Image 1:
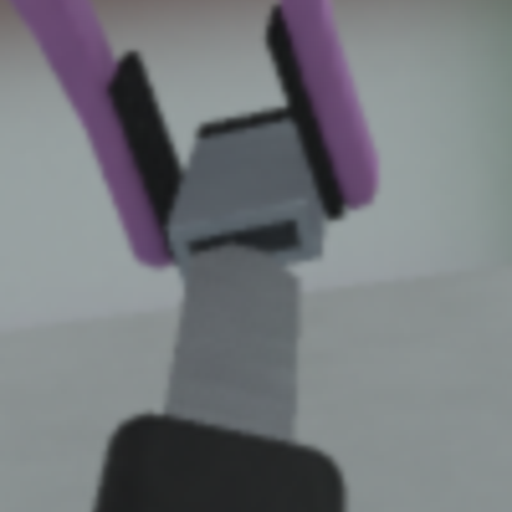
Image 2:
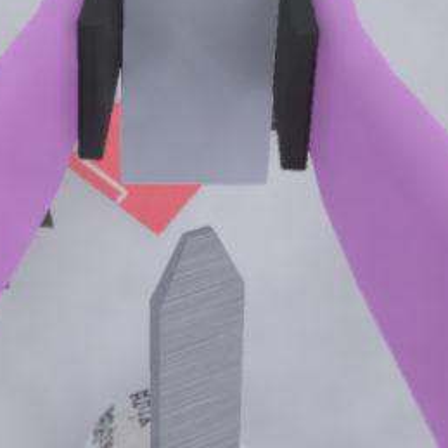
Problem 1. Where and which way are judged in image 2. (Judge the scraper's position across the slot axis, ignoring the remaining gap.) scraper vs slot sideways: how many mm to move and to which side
1 mm, left

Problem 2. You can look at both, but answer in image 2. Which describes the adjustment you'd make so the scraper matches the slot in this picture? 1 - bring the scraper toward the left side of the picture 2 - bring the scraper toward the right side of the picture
1

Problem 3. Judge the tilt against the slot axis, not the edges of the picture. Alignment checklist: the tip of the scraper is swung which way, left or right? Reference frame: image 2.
left

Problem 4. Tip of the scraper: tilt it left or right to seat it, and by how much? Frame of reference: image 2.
Right by 2°

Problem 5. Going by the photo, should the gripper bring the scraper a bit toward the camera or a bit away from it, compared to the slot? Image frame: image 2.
A bit away from the camera, 1 mm.

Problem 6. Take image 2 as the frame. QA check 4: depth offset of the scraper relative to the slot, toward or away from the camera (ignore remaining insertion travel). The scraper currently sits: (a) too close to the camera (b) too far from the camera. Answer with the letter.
a
